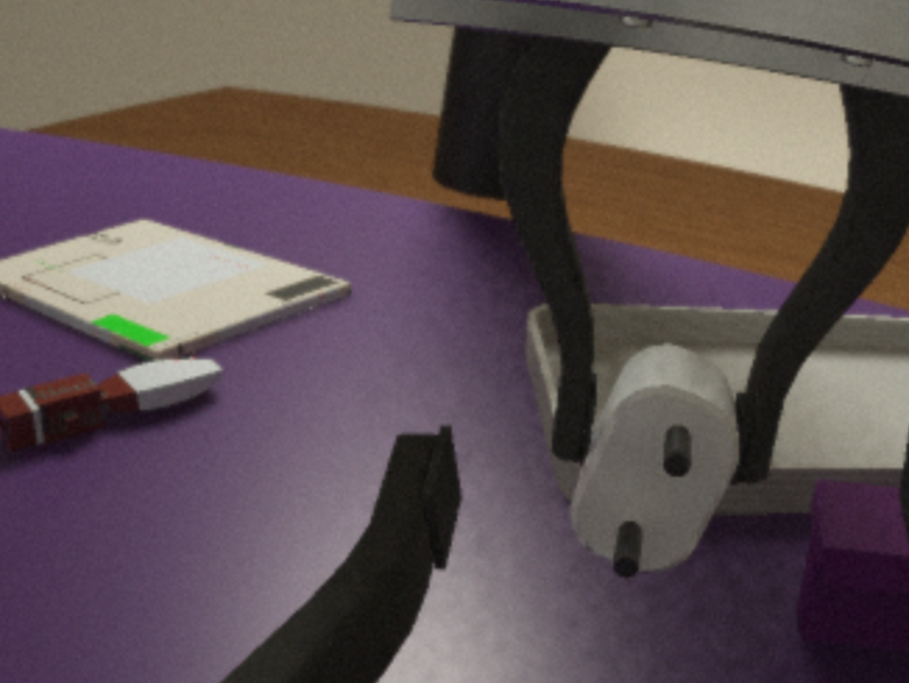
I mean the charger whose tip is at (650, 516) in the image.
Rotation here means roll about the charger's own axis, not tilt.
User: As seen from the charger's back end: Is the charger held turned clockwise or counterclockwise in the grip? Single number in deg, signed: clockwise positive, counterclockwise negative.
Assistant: -16.6

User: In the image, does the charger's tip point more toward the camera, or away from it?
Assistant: toward

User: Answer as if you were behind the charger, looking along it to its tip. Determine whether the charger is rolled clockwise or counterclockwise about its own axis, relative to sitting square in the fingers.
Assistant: counterclockwise

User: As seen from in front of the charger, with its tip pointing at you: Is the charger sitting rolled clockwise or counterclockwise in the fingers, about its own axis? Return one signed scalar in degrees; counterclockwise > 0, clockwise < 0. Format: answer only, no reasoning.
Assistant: -16.6

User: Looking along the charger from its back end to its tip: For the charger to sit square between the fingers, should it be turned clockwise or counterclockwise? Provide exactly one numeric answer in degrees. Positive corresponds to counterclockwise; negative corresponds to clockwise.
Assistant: -16.6
